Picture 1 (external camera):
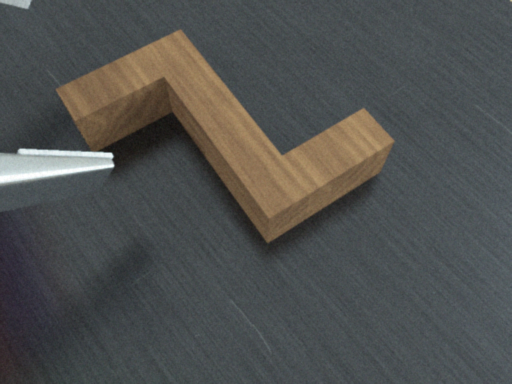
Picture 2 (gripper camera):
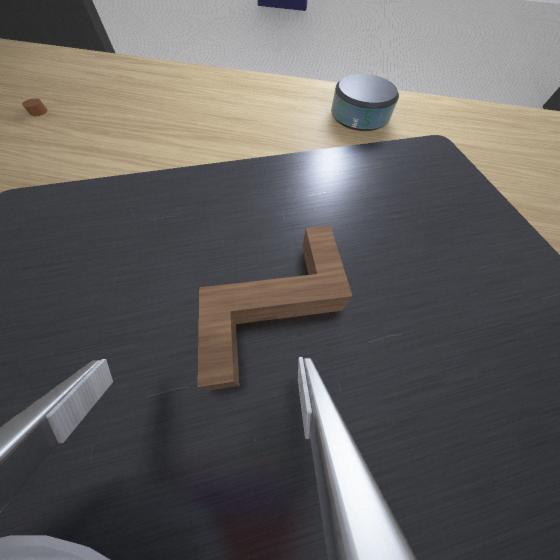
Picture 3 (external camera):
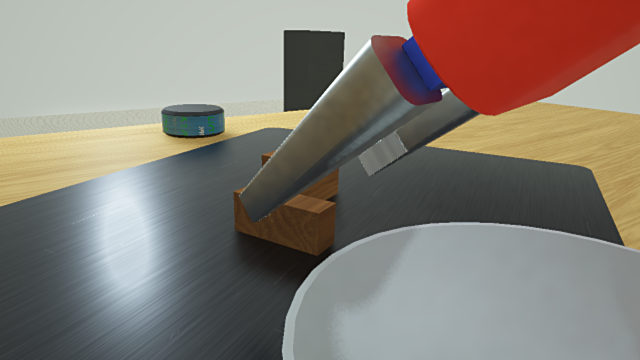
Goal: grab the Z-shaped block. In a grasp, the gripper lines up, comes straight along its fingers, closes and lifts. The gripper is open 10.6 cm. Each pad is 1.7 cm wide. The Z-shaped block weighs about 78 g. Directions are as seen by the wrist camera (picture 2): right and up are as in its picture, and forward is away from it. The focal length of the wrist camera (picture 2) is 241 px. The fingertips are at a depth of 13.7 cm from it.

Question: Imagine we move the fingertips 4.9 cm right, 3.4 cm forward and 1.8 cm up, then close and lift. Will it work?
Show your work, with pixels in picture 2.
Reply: Open fingertips: (214, 326) and (363, 326)
Their height above the table: 2.4 cm
Way in: a finger hits the Z-shaped block at (207, 350).
Answer: No.

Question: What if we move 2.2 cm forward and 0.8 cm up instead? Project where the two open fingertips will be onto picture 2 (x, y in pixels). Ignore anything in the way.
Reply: (133, 344) and (295, 343)
